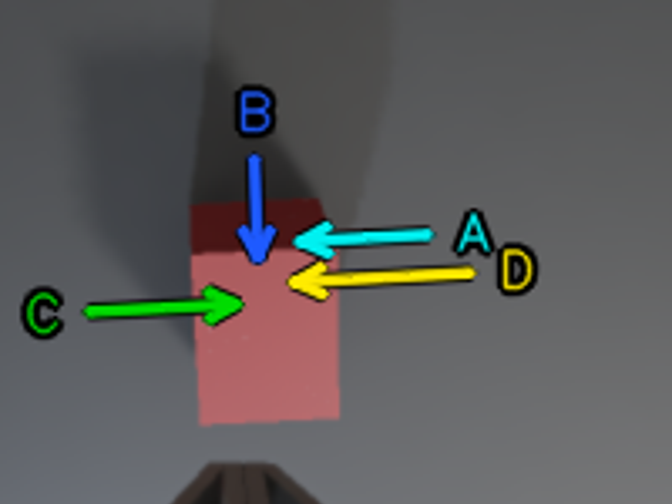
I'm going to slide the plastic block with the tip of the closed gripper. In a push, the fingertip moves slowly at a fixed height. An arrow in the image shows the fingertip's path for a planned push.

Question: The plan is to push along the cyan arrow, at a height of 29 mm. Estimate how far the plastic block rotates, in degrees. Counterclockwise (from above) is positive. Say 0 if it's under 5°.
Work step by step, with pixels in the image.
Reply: The push goes from (427, 234) to (301, 241).
In the image, it goes mostly left.
The center of mass is at (261, 307). Projected to the push's height, it's at (264, 324).
The push's line passes above the center of mass.
Pushing left, above the center of mass, turns it counterclockwise.
Answer: 24
